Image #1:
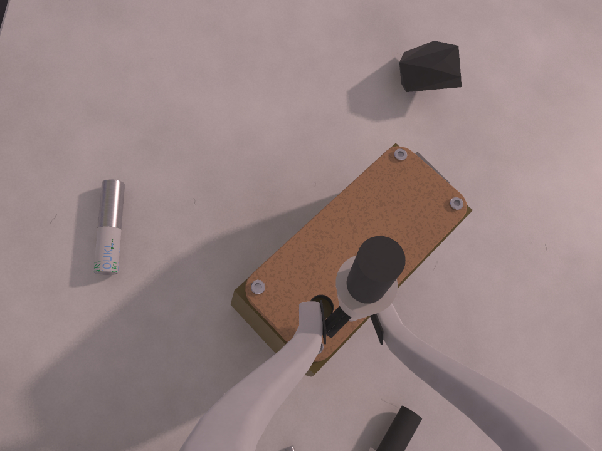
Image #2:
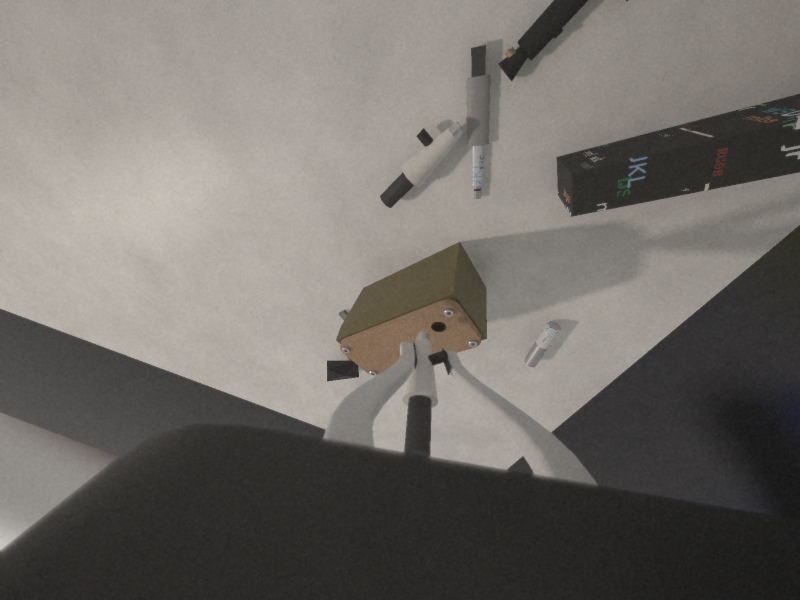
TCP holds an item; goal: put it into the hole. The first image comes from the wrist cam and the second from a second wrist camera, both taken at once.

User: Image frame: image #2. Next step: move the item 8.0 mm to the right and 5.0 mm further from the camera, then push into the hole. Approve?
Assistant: No. Swing the item's tail end 2° to the left, pivoting on its leading end. Then make that move, and guide it straight in.
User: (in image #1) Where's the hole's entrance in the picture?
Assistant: (321, 306)
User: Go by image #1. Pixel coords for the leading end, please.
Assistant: (350, 310)
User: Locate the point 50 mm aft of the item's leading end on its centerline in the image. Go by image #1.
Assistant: (373, 272)
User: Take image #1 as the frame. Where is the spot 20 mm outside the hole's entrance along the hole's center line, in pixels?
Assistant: (327, 295)
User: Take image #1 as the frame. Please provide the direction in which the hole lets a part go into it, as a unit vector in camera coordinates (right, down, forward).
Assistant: [-0.05, 0.35, 0.94]
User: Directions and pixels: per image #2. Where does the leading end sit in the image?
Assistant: (423, 335)
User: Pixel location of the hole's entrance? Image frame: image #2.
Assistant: (438, 327)
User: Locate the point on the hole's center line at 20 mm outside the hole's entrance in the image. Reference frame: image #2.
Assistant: (436, 354)
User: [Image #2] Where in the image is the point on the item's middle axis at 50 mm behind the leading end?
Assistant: (418, 424)
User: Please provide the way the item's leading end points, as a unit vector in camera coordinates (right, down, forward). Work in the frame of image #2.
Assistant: [0.10, -0.69, 0.72]
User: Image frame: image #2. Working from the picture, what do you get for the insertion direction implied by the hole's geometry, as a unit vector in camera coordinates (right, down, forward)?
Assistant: [0.14, -0.68, 0.72]
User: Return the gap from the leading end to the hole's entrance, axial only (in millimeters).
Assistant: 12.0 mm
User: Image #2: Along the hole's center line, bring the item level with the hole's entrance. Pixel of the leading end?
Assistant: (425, 320)
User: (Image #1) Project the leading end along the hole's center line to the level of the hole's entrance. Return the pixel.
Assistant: (345, 316)
